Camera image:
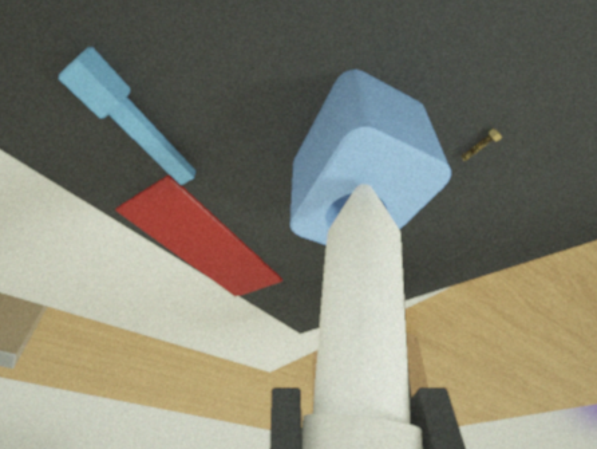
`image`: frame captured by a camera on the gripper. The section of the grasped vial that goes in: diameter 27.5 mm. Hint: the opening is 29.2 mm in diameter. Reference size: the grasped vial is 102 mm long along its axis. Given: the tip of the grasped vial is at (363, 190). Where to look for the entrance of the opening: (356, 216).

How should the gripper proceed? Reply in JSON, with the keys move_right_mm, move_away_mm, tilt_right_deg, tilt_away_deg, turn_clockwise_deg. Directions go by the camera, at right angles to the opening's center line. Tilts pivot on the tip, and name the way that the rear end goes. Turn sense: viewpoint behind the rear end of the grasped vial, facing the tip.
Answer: {"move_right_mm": -4.9, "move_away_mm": 18.2, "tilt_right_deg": 7, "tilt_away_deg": -6, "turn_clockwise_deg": 0}
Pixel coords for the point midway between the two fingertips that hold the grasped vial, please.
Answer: (355, 396)
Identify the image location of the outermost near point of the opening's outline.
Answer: (352, 193)
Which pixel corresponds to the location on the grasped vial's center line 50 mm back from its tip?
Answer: (361, 296)
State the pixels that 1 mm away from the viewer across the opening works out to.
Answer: 1.5
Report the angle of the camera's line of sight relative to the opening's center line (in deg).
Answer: 44°
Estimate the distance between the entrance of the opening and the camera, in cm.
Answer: 16.2 cm
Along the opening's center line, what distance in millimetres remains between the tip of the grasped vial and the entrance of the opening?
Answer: 3.6 mm
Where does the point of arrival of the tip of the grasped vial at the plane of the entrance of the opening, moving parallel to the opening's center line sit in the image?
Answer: (362, 184)
